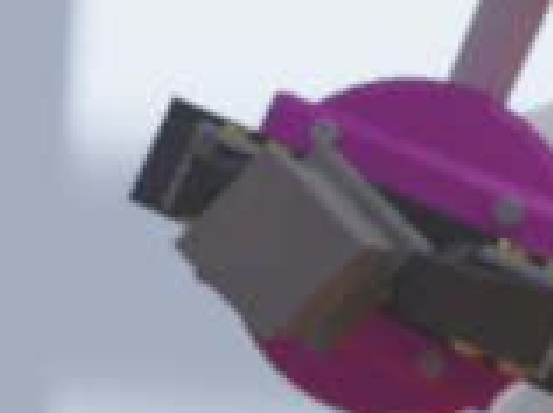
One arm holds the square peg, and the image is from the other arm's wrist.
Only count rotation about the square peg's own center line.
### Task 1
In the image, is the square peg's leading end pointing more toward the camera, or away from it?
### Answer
Toward
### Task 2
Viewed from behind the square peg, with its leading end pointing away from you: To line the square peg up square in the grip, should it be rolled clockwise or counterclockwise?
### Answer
Clockwise
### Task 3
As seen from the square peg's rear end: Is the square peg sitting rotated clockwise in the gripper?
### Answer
No
